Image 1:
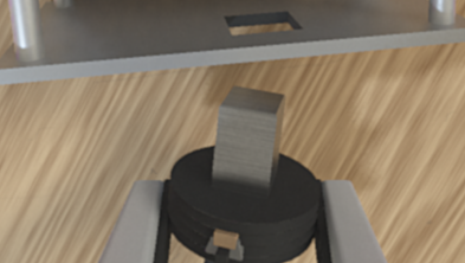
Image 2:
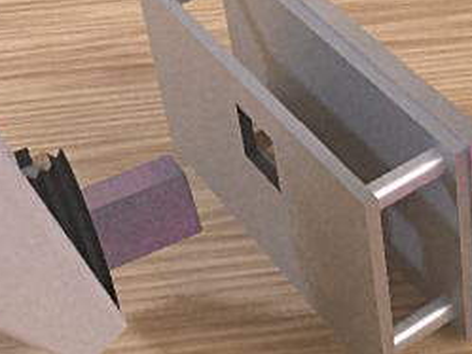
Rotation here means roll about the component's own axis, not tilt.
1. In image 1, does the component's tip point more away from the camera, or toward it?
Toward

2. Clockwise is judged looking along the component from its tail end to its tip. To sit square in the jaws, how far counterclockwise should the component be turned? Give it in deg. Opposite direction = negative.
-13
